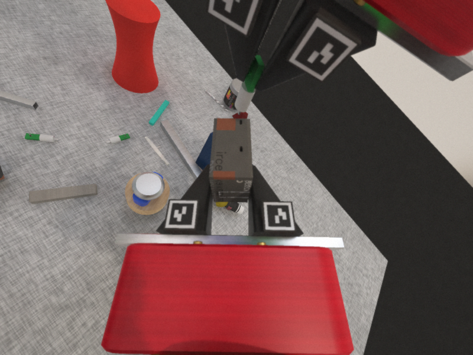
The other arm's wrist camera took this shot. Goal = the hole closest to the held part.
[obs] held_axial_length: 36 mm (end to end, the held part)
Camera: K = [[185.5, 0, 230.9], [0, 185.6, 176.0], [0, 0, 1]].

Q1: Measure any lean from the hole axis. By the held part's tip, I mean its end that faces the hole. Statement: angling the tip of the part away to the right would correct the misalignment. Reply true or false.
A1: true

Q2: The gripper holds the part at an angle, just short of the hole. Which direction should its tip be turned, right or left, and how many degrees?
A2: Right, 15 degrees

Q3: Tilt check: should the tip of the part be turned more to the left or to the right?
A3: right

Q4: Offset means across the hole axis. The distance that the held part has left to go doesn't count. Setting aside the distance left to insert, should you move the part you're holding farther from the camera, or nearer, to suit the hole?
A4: Nearer

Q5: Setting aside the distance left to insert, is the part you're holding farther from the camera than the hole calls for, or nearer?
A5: Farther

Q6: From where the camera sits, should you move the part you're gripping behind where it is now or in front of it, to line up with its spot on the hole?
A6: In front

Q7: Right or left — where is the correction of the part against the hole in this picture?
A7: Right

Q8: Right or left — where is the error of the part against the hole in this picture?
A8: Left

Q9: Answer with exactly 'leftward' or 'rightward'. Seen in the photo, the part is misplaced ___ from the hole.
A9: leftward
